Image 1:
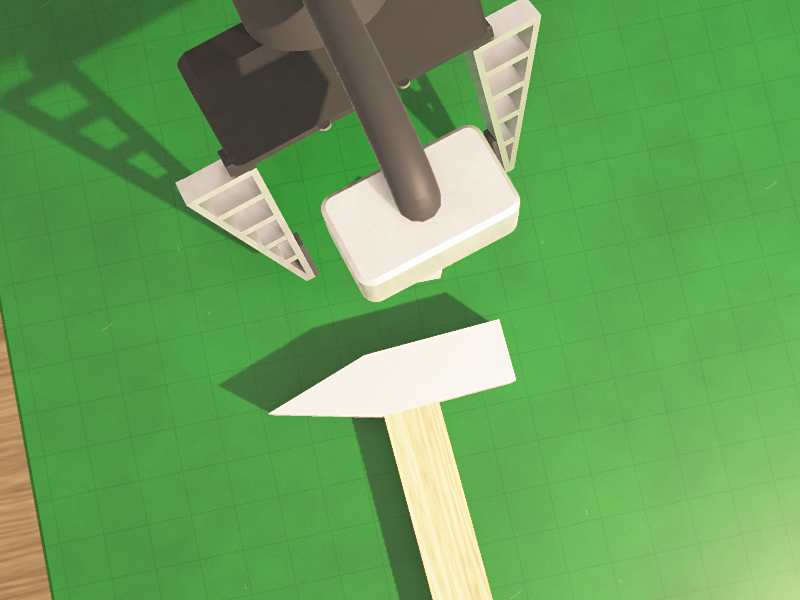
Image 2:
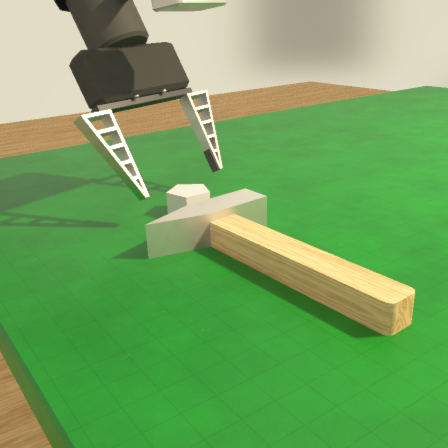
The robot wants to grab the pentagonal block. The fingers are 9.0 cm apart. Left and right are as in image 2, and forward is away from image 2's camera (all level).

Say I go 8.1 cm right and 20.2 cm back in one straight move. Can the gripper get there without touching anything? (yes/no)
no
